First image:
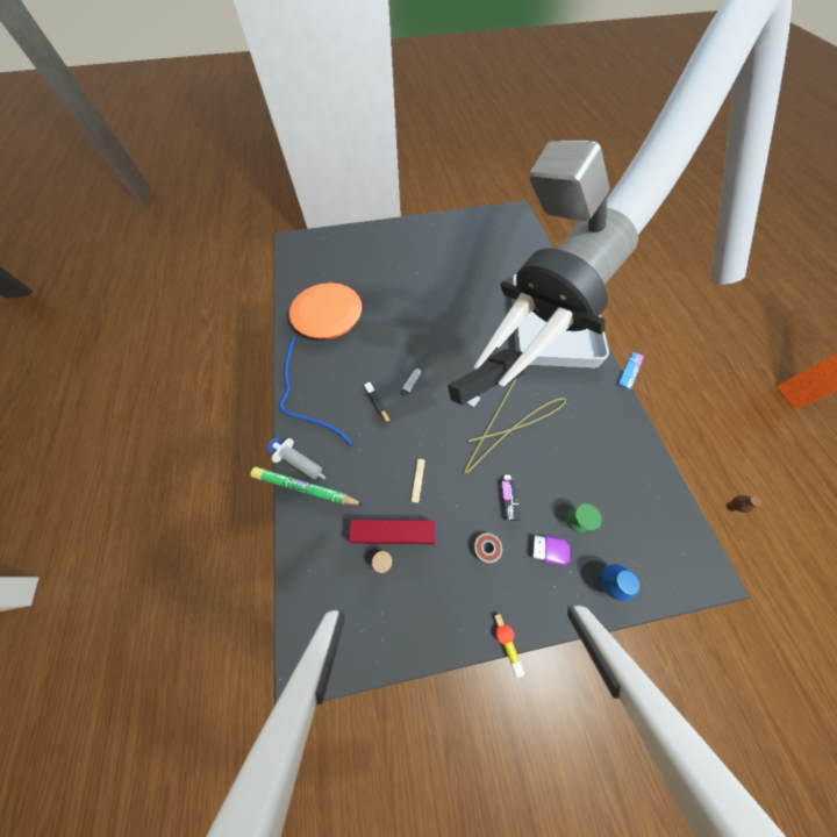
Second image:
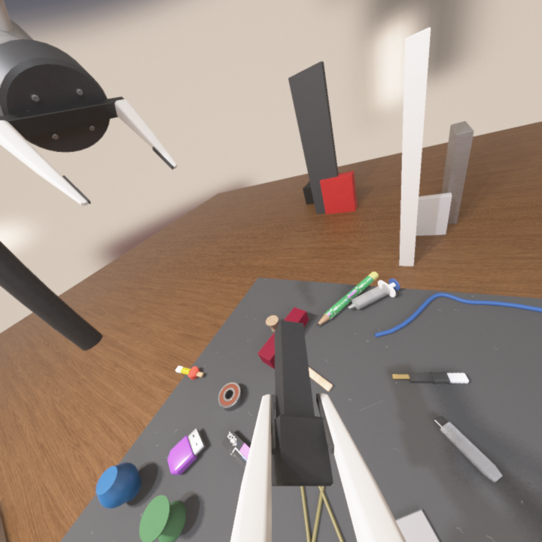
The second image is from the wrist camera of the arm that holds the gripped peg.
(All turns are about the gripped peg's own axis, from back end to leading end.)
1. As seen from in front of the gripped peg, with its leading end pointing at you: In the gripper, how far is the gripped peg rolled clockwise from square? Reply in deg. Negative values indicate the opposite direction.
-16

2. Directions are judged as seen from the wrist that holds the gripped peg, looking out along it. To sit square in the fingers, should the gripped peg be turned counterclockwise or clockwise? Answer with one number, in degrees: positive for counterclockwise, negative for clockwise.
16

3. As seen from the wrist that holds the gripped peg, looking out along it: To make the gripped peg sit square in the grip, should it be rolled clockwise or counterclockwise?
Counterclockwise

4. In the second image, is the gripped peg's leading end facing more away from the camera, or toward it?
Away

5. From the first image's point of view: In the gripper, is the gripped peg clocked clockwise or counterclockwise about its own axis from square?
Counterclockwise
